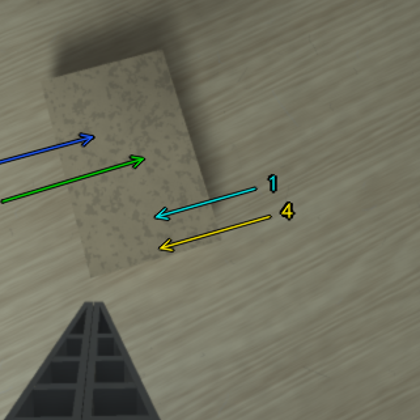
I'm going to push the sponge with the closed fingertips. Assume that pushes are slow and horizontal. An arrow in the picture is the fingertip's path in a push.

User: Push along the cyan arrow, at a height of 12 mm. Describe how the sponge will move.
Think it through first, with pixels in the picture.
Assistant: The push goes from [255, 188] to [156, 216].
In the picture, it goes mostly left.
The center of mass is at [127, 161].
The push's line passes below the center of mass.
Pushing left, below the center of mass, turns it clockwise.
Answer: It slides, and turns clockwise by about 25° (seen from above).
